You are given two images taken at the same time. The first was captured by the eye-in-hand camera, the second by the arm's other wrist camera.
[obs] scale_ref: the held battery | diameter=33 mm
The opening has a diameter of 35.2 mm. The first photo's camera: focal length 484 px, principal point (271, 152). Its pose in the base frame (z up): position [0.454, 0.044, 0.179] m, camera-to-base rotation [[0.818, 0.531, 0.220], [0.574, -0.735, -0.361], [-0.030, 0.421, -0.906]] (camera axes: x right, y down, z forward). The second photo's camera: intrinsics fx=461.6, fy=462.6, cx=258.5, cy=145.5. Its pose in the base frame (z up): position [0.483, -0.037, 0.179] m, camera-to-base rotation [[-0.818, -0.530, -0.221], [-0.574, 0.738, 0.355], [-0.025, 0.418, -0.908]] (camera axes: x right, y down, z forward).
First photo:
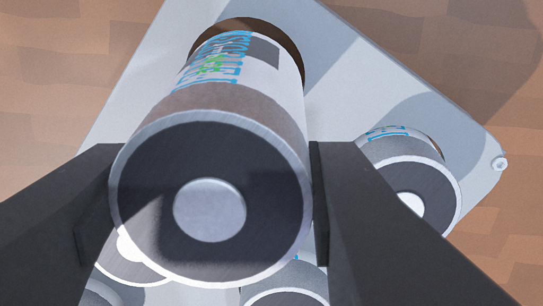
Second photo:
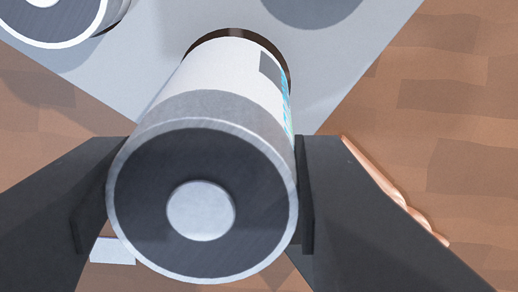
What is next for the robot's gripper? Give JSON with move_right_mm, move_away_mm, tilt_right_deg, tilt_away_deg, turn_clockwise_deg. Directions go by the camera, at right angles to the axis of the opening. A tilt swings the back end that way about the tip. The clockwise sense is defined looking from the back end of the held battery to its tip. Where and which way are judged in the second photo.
{"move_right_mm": 0.2, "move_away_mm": 0.6, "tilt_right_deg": 0, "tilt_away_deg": 0, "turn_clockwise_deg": 0}

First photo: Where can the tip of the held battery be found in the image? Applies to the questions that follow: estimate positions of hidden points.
(242, 91)

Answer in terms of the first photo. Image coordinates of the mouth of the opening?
(244, 78)

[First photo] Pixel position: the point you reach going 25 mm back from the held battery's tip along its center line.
(232, 125)

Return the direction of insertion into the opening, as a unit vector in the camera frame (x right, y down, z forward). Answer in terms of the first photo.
[0.03, -0.42, 0.91]

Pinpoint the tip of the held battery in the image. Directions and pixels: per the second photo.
(231, 94)

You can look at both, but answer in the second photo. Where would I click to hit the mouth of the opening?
(233, 85)

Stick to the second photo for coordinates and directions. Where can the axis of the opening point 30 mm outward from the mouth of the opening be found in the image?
(225, 121)

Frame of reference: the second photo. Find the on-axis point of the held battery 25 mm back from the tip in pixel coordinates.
(222, 127)

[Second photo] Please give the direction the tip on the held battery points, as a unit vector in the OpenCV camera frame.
[0.03, -0.42, 0.91]

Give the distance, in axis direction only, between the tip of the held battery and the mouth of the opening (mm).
10.1

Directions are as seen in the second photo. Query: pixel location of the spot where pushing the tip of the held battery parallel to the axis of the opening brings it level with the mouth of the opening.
(233, 83)

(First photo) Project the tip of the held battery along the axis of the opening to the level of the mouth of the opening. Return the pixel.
(245, 80)

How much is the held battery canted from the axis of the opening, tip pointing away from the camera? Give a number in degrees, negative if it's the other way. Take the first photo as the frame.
0
